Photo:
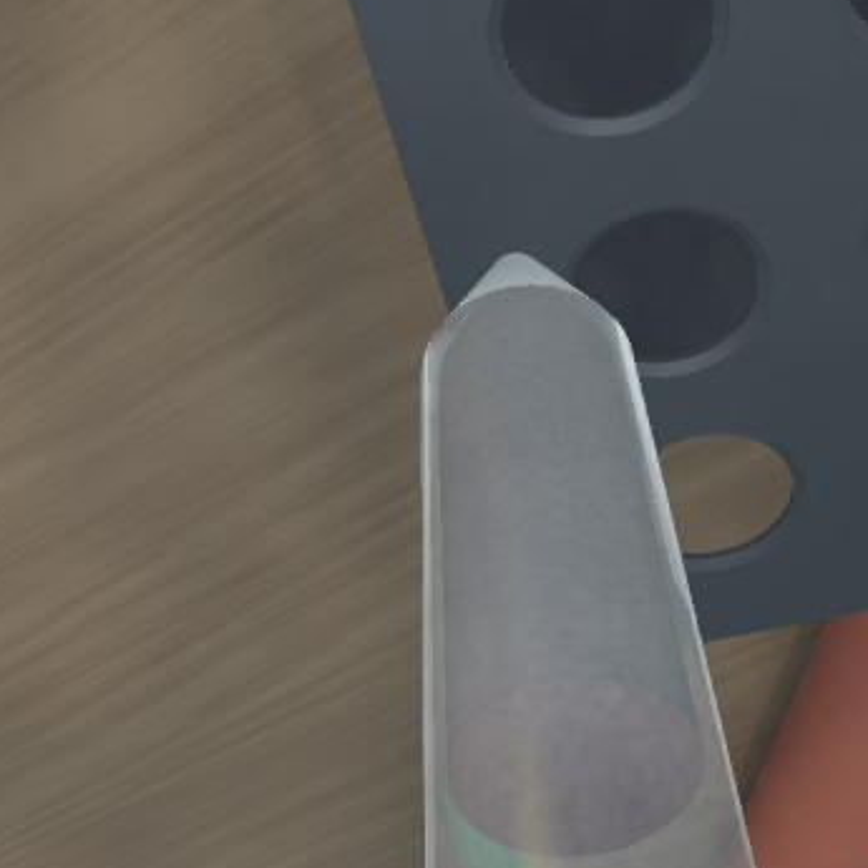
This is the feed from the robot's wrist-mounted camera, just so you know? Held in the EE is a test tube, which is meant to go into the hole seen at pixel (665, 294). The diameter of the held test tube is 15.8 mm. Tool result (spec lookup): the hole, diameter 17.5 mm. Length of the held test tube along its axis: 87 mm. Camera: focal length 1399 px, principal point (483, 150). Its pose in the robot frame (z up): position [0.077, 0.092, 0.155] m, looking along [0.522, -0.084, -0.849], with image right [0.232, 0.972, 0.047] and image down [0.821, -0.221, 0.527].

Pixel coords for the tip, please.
(515, 273)
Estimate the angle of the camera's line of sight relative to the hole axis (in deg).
39°
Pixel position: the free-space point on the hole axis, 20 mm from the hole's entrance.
(704, 450)
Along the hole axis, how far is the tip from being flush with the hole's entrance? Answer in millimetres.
7.3 mm
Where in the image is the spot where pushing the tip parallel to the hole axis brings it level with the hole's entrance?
(510, 222)
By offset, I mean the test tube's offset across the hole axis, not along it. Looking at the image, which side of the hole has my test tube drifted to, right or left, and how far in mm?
Left, 12.4 mm
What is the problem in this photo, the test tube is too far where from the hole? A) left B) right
A
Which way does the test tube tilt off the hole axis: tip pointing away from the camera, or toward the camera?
away
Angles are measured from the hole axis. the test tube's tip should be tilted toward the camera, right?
yes
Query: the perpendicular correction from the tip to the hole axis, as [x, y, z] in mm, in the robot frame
[11.5, 11.9, 0.0]
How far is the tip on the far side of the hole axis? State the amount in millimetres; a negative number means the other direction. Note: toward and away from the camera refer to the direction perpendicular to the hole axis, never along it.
-10.9
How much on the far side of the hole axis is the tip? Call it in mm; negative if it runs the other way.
-10.9
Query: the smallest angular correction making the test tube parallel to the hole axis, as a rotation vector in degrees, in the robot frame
[1, 5, 0]
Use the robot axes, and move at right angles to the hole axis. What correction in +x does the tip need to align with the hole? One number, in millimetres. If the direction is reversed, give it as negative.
11.5
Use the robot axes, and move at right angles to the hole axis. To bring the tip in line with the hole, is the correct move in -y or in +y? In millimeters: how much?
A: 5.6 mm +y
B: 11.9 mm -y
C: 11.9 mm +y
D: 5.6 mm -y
C
